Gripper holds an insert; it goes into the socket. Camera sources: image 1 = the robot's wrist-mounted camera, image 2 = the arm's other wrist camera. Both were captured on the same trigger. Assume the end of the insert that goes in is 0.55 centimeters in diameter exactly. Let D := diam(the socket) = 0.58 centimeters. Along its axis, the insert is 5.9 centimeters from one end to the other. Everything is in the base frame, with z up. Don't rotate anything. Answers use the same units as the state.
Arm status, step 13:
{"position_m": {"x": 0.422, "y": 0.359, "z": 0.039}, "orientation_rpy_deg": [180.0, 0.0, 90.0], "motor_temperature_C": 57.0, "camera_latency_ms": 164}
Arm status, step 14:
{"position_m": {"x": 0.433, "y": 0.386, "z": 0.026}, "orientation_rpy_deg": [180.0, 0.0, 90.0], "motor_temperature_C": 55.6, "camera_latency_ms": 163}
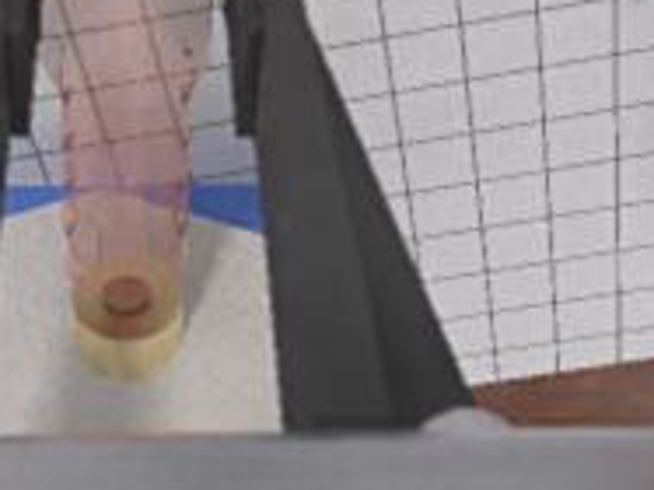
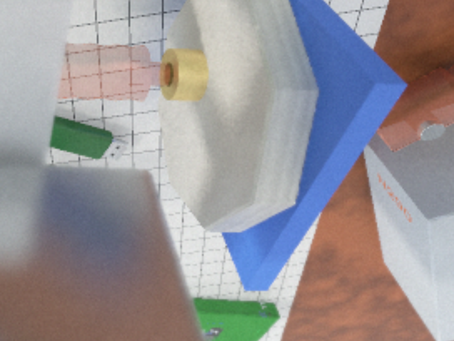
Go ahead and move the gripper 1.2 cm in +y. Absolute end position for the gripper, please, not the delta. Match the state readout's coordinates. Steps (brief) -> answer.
Now at {"x": 0.433, "y": 0.386, "z": 0.026}
Move by {"x": 0.000, "y": 0.012, "z": 0.000}
x: 0.433 + 0.000 = 0.433
y: 0.386 + 0.012 = 0.398
z: 0.026 + 0.000 = 0.026
Answer: {"x": 0.433, "y": 0.398, "z": 0.026}
